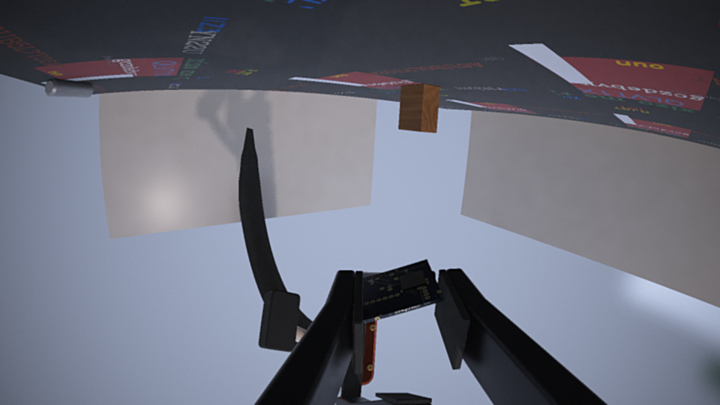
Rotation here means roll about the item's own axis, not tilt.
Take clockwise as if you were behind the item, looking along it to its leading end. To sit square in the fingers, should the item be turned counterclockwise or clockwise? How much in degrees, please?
18° clockwise
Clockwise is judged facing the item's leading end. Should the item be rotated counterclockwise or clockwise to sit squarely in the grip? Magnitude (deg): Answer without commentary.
18° counterclockwise
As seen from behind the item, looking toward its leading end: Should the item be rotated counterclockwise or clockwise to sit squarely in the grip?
Clockwise
